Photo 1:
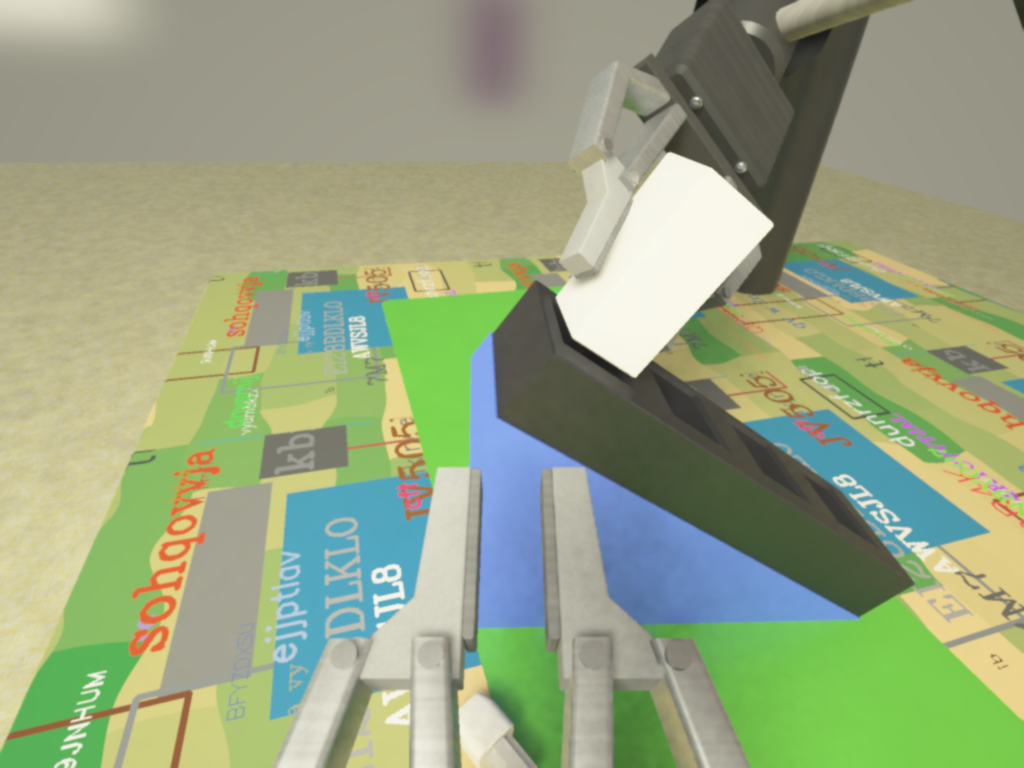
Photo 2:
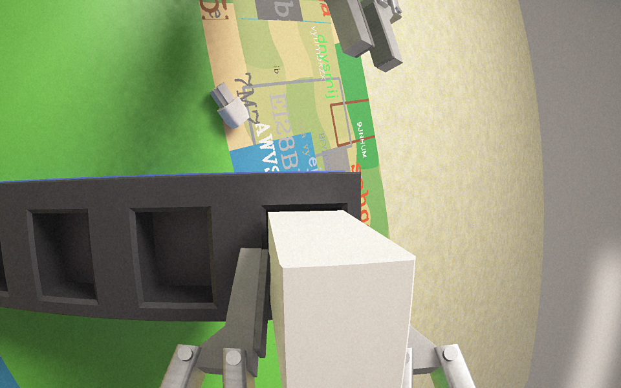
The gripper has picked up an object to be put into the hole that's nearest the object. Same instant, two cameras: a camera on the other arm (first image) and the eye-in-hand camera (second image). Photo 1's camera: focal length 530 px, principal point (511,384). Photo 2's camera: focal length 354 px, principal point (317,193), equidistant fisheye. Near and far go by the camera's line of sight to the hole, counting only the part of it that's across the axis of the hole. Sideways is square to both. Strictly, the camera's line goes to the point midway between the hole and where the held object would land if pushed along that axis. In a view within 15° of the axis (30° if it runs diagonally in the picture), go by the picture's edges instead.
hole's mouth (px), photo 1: (590,338)
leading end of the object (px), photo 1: (592,336)
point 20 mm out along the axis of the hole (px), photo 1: (625,299)
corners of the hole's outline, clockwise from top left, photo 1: (553,297), (608,335), (631,385), (567,343)
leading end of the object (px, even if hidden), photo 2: (306,257)
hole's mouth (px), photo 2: (305,256)
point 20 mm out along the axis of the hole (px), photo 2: (313,269)
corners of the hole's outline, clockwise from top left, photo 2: (265,210), (342,208), (342,298), (269,302)
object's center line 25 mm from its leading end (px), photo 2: (316,278)
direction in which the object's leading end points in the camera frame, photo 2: [-0.17, -0.11, 0.98]
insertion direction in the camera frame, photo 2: [-0.16, -0.06, 0.99]
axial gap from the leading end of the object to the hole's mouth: 1.3 mm
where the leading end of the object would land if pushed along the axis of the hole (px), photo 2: (305,256)
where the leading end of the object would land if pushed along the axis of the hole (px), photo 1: (590,338)
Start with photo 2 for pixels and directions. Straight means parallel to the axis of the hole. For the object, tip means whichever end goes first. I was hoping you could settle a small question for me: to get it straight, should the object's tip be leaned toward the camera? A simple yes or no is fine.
No
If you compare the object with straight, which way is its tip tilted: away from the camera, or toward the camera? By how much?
Toward the camera, 3.2 degrees
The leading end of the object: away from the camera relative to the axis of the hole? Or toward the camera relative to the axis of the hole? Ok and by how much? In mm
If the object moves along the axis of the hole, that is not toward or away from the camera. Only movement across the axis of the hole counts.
0.0 mm
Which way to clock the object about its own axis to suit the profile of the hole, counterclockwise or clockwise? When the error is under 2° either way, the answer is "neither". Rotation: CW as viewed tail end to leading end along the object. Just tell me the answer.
neither
